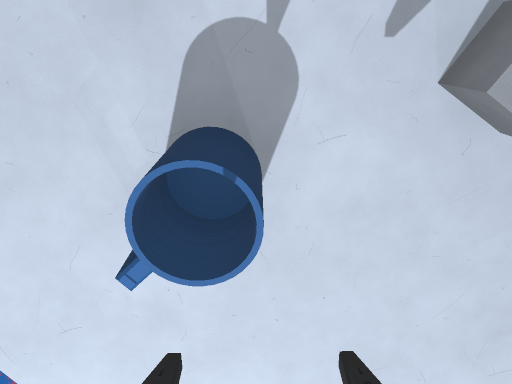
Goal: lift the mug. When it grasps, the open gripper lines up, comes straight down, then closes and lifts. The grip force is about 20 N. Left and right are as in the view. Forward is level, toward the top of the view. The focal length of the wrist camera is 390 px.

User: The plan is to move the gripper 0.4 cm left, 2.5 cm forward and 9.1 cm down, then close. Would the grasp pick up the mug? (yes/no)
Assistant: yes
